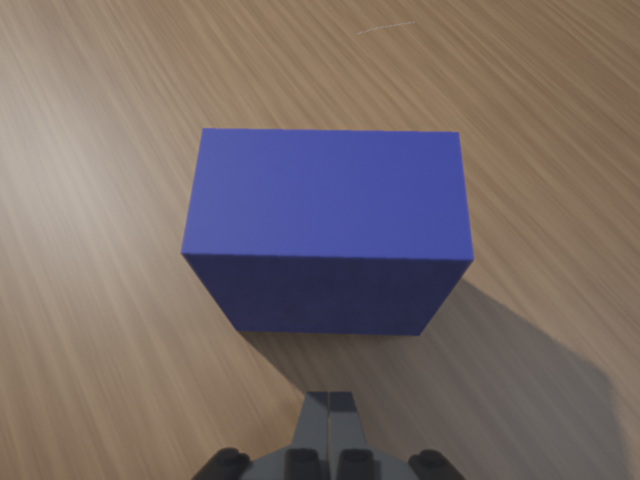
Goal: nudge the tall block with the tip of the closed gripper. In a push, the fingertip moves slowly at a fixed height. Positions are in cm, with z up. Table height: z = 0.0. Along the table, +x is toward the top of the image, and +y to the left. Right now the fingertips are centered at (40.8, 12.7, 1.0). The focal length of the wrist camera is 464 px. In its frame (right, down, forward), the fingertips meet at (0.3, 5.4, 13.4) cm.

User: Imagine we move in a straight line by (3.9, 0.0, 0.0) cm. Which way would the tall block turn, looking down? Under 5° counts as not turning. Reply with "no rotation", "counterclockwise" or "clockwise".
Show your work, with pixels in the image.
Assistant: The push goes from (329, 426) to (328, 297).
In the image, it goes mostly up.
The center of mass is at (328, 248). Projected to the push's height, it's at (328, 276).
The push's line passes through the center of mass.
Pushing up, through the center of mass, slides it with almost no turn.
Answer: no rotation
